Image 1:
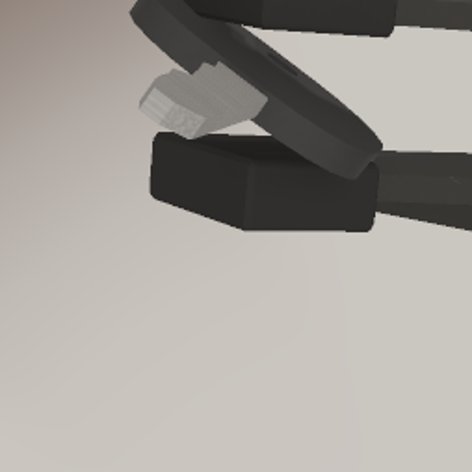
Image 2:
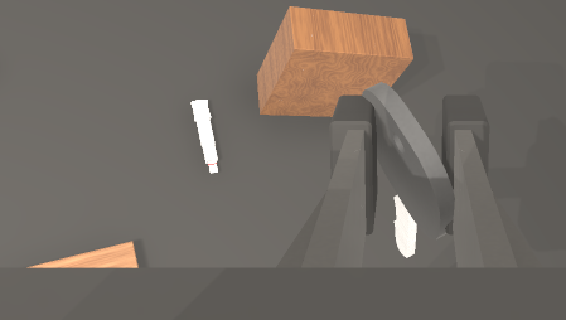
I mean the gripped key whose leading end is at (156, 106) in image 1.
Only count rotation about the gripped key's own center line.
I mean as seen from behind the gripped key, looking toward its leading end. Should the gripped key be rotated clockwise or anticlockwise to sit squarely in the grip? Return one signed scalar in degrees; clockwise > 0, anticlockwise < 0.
+31
